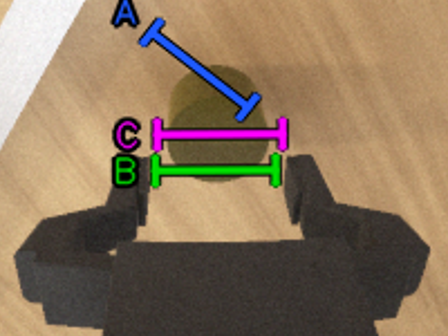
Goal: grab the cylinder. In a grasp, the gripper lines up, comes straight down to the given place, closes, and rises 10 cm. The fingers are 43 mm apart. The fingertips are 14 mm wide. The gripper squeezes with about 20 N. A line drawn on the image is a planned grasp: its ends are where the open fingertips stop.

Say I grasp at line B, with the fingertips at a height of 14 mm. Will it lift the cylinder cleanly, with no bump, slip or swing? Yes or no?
No
